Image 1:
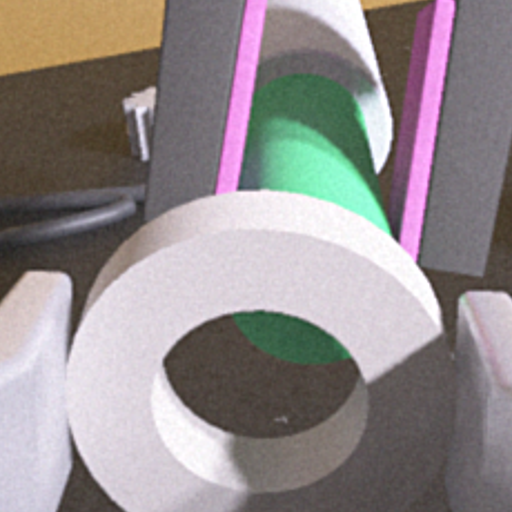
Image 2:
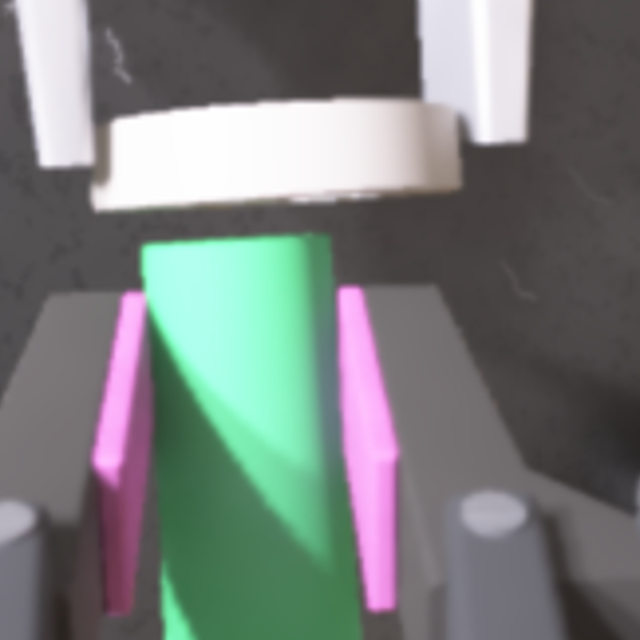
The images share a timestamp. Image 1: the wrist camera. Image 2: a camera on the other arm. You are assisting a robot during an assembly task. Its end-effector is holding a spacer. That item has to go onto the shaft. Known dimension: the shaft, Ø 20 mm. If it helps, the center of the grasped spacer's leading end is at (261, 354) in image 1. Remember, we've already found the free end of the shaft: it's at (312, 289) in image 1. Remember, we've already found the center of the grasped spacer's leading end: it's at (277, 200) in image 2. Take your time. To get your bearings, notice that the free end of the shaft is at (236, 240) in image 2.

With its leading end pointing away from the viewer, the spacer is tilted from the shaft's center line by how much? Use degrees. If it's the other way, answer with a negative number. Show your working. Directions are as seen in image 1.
If it were straight, the spacer would be seen about 34° from end-on
It's seen about 34° from end-on
Its back end leans 34 - 34 = 0°
So: 0
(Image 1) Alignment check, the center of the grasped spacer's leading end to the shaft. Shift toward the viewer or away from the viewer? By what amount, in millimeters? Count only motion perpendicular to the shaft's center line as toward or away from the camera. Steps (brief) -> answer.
Image 1: leading end at (261, 354), shaft at (312, 289)
Image 2: leading end at (277, 200), shaft at (236, 240)
Let g be the gap along the axis, d the offset away from image 1's camera, and s the offset to the right in image 1
s ≈ -6.0 mm
In image 1 it looks 6.9 mm out along the axis: 0.51 g + 0.86 d + 0.04 s = 6.9
In image 2 it looks 4.1 mm out along the axis: 1.0 g + 0.01 d = 4.1
Solving: g = 4.0 mm, d = 5.9 mm
So: 5.9 mm toward
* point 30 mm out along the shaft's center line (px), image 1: (324, 466)
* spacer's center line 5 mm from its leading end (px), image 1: (260, 381)
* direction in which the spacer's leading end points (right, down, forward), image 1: [0.06, -0.32, 0.94]
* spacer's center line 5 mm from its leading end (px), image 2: (274, 156)
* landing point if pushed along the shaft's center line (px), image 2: (280, 236)
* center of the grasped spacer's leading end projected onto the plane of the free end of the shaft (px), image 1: (261, 335)
